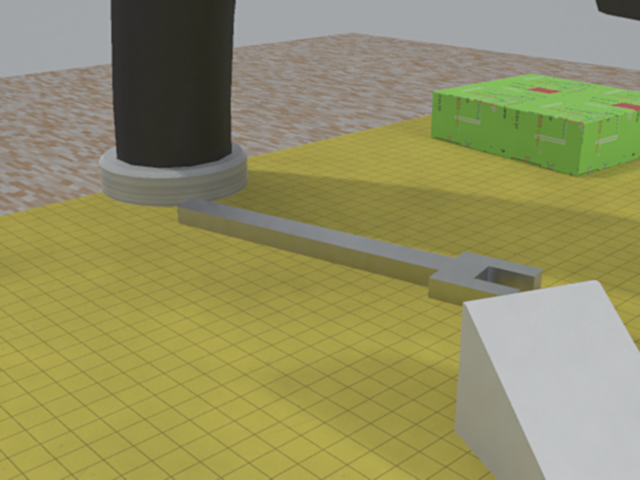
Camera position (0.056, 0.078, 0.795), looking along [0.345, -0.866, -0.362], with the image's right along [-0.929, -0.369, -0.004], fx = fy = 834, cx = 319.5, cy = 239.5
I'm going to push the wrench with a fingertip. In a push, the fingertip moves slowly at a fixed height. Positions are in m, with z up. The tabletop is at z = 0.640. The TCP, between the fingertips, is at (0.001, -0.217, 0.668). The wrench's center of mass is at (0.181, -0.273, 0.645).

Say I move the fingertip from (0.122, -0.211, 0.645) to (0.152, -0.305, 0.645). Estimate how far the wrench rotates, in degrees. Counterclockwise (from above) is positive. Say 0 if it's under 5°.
31
